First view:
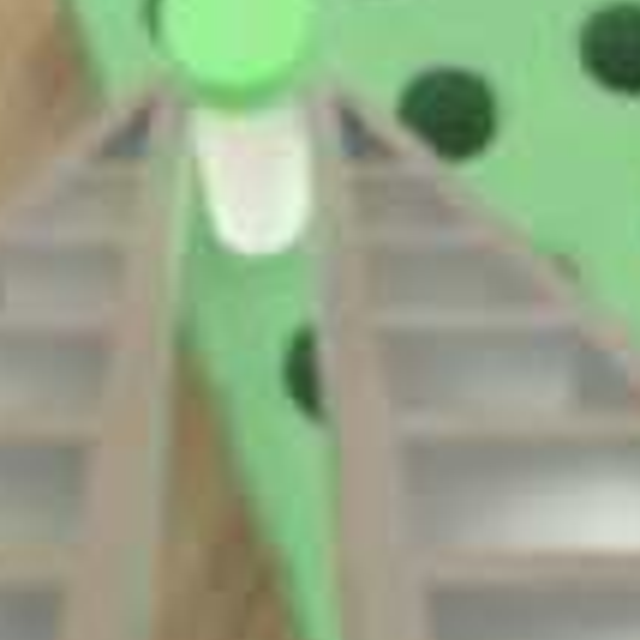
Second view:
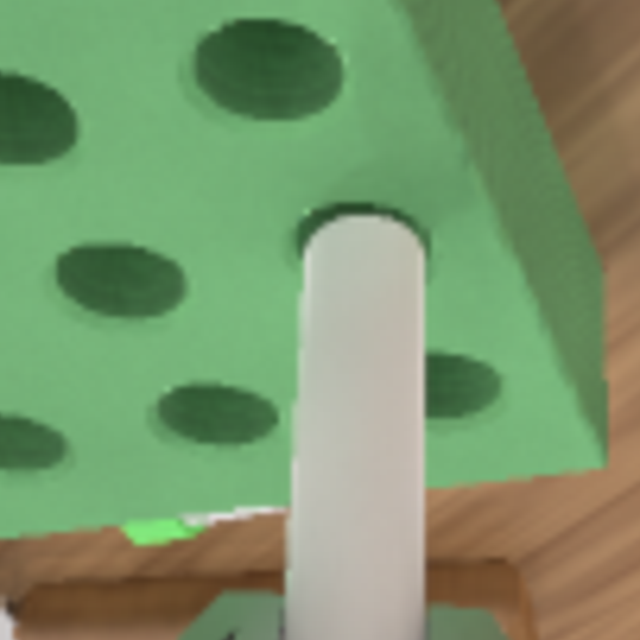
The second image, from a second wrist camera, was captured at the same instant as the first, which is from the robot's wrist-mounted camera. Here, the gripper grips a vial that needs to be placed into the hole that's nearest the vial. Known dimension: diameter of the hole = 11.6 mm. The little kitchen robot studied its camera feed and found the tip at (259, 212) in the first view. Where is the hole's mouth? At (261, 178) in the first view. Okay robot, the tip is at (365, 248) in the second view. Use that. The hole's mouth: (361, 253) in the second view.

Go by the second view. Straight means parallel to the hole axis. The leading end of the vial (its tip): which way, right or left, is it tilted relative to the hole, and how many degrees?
Left, 2.6°
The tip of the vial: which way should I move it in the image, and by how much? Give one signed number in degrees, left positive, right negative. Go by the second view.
-2.6°
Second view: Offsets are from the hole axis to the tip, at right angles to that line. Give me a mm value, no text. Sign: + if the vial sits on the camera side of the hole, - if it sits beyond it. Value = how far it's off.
4.8
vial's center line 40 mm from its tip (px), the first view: (241, 60)
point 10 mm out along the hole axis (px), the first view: (262, 145)
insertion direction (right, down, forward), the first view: [0.00, 0.40, 0.92]
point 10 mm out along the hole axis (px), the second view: (352, 354)
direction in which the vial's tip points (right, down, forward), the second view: [0.00, -0.72, 0.69]
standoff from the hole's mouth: 3.1 mm
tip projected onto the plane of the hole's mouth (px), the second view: (367, 217)
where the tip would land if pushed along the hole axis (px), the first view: (258, 221)
